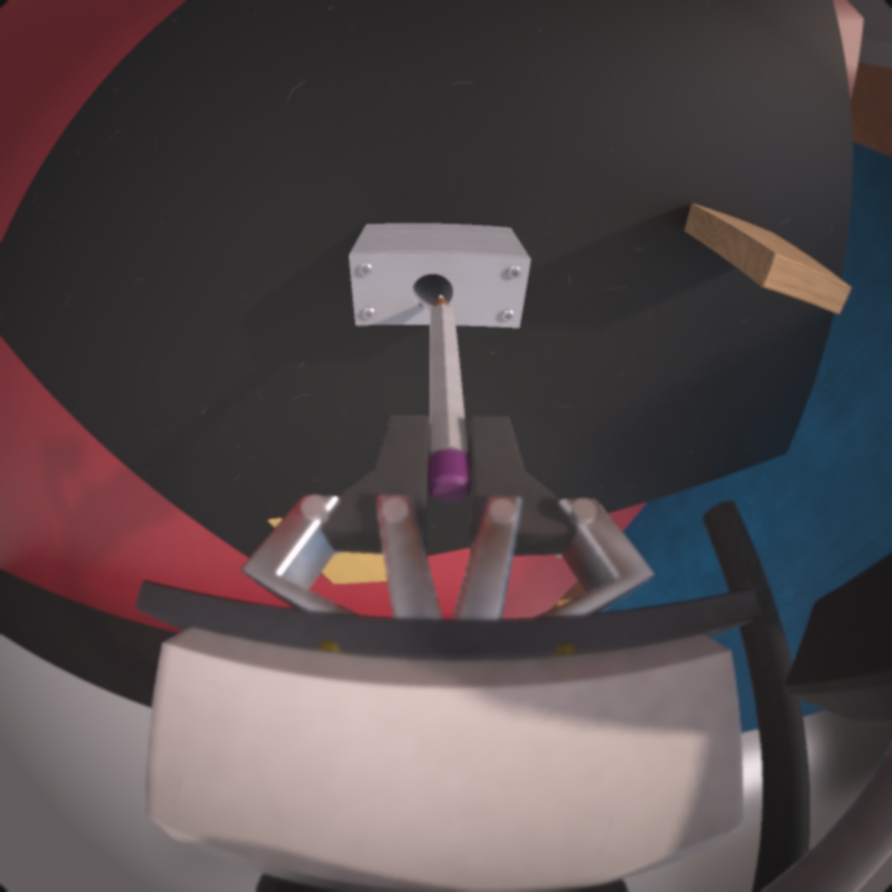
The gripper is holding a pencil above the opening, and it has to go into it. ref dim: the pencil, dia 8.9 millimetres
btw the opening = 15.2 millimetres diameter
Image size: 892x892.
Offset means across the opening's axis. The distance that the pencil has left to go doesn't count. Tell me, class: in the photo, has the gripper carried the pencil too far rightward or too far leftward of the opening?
It has carried it too far rightward.
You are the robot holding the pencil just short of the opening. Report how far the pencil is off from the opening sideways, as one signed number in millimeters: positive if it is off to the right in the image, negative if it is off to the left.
+3 mm
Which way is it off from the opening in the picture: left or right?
Right
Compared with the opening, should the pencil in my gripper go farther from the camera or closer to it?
It should go closer to the camera.
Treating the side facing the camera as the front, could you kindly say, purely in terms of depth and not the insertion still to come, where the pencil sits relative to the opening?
Behind it
